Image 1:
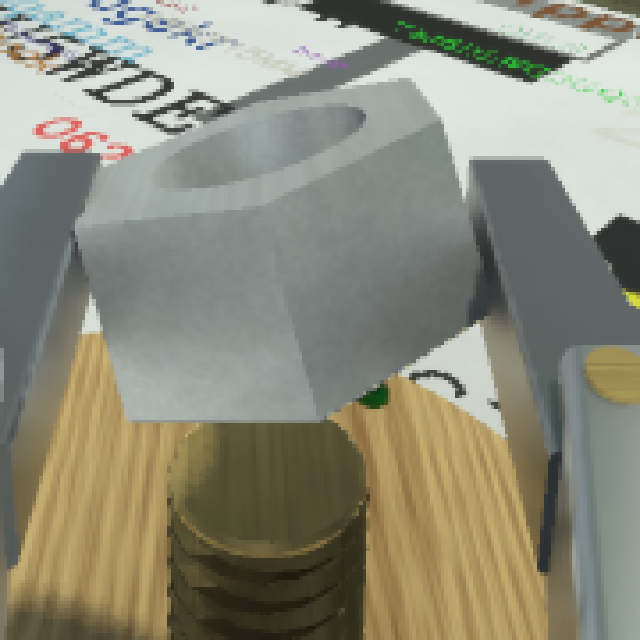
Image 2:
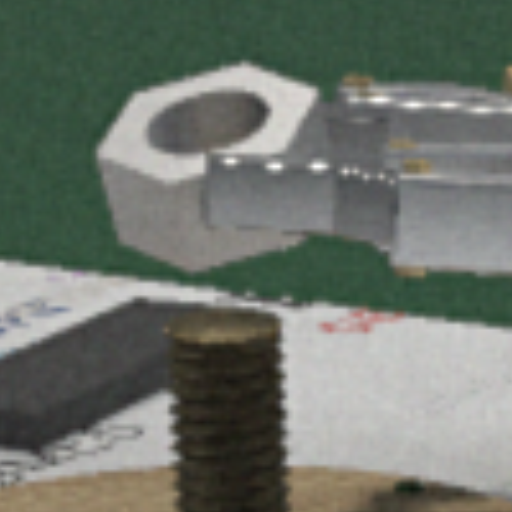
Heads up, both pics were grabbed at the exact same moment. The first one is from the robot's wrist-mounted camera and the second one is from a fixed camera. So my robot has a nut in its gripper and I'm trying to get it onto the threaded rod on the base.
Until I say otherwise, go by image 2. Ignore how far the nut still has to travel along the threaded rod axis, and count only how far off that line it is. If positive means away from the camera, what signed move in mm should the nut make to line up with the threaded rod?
-4 mm
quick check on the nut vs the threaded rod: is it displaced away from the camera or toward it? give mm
away from the camera, 4 mm
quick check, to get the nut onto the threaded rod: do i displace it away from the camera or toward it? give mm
toward the camera, 4 mm
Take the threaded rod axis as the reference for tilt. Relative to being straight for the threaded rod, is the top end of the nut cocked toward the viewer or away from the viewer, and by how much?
Toward the viewer, 18°
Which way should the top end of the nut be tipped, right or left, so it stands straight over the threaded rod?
It should be tipped right.
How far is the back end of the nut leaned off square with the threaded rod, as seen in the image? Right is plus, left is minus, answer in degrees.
-10°
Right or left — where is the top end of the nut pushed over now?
It is pushed over to the left.
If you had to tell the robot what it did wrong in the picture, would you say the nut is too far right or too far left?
I'd say it's too far right.
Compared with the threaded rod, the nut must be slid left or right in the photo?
Left
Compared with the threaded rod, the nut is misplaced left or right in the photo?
Right
